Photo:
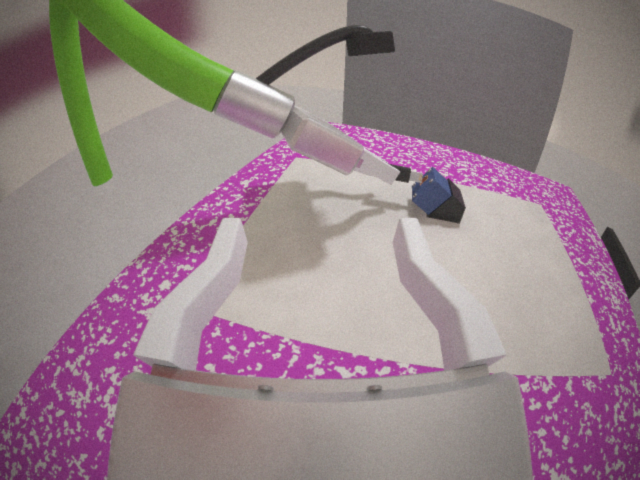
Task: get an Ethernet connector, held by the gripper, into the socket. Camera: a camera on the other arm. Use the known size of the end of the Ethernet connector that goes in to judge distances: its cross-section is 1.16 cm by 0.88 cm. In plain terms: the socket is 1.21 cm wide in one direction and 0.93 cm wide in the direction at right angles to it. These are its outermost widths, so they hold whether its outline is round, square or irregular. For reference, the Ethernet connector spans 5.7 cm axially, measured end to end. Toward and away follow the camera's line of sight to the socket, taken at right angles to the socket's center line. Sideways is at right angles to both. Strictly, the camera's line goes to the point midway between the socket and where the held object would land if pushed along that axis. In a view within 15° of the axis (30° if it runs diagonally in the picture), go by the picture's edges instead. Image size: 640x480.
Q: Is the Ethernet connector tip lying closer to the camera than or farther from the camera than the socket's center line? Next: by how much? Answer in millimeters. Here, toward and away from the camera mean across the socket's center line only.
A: Unclear from this view: somewhere between 8.0 mm closer and 6.0 mm farther. A closer look or another angle would help.
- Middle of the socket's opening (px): [423, 180]
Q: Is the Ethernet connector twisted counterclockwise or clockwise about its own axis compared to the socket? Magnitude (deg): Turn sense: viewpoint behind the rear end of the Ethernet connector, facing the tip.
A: Hard to tell from this view: probably between 17° clockwise and 32° counterclockwise. A closer look or another angle would help.
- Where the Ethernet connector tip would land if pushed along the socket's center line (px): [424, 180]
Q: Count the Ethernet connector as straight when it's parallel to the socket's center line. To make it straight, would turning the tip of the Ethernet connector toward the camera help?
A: No
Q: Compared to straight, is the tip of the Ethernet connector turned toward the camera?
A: Yes
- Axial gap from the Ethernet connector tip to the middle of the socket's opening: 4.3 mm
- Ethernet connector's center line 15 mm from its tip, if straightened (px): [412, 170]
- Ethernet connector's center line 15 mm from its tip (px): [409, 175]
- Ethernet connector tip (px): [421, 177]
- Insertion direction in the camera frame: [0.81, 0.55, 0.21]
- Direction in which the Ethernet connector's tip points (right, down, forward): [0.97, 0.19, -0.16]
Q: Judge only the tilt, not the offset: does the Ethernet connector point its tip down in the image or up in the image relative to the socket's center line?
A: Up
